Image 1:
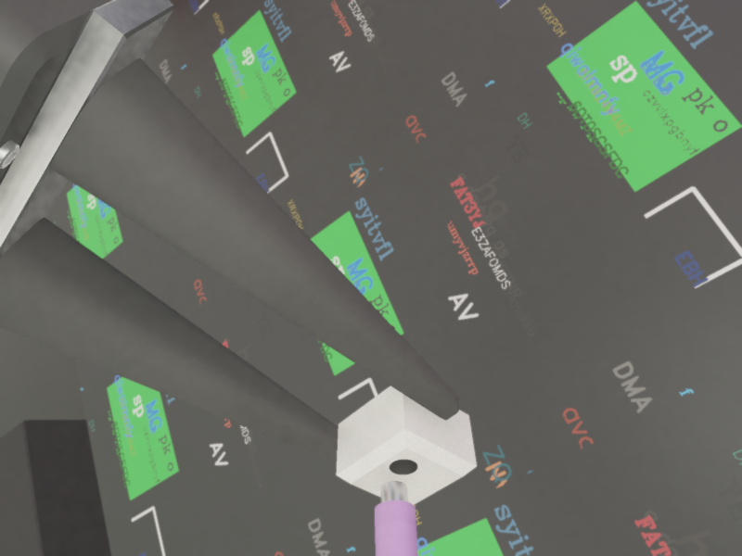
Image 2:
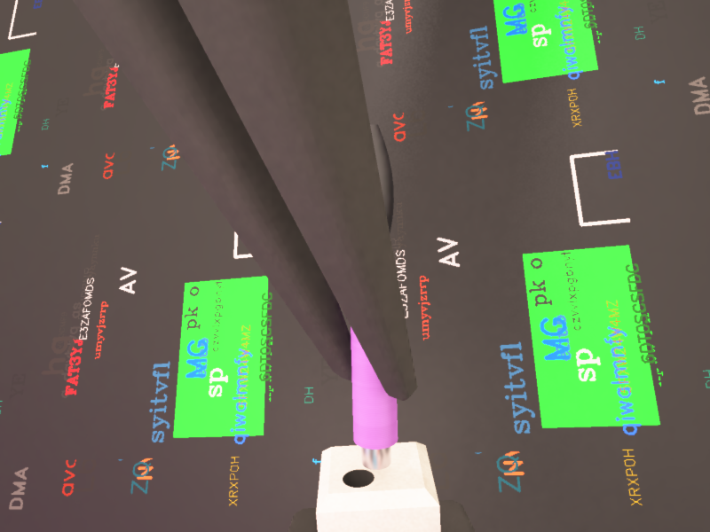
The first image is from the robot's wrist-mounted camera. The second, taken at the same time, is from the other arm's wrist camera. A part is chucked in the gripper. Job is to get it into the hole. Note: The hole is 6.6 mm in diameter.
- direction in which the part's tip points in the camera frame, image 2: [0.03, 0.98, 0.17]
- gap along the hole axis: 3.1 mm
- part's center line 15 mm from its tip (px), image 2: (374, 394)
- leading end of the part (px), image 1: (393, 487)
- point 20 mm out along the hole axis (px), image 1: (408, 554)
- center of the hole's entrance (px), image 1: (403, 467)
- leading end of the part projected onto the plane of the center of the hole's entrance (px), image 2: (377, 476)
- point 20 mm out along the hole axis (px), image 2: (352, 389)
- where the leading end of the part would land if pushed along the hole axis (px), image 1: (393, 474)
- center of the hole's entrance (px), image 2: (358, 478)

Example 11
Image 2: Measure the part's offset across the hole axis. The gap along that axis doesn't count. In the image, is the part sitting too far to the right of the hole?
Yes

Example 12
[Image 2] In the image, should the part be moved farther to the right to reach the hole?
No
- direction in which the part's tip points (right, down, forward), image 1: [-0.01, -0.69, 0.72]

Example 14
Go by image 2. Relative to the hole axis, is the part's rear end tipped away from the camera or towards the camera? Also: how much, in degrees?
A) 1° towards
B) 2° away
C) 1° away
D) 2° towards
B

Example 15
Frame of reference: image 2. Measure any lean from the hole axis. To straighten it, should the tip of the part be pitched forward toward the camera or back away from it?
The tip should be pitched back away from the camera.
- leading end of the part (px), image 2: (376, 462)

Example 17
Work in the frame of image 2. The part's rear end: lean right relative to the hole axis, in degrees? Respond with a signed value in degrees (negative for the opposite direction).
2

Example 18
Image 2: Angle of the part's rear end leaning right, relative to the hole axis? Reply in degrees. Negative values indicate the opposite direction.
2
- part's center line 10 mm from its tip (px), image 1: (395, 530)

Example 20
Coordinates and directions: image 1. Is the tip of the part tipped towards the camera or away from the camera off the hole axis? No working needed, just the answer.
towards

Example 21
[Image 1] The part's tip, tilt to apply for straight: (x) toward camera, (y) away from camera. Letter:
y
